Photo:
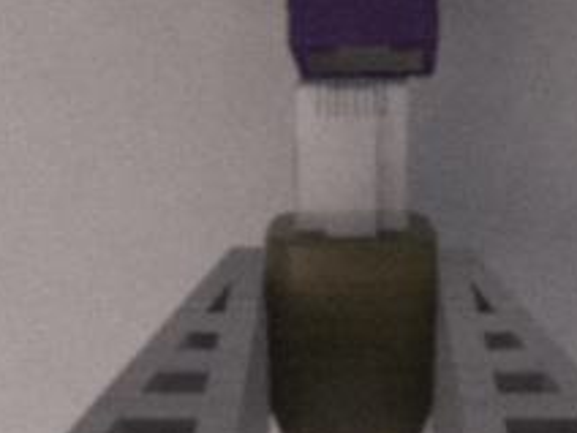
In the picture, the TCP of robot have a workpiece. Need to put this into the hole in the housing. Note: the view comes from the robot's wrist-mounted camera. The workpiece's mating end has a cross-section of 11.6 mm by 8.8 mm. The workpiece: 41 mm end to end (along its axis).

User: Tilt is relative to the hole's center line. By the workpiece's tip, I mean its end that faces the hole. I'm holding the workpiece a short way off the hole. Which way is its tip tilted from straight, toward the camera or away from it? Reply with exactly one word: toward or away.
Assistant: toward
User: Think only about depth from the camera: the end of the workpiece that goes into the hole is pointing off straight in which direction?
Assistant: Toward the camera
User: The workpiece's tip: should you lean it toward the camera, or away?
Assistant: away
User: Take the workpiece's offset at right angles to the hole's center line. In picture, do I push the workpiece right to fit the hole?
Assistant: Yes
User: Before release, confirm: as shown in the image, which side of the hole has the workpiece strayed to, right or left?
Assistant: Left
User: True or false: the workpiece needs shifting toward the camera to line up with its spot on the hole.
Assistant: False
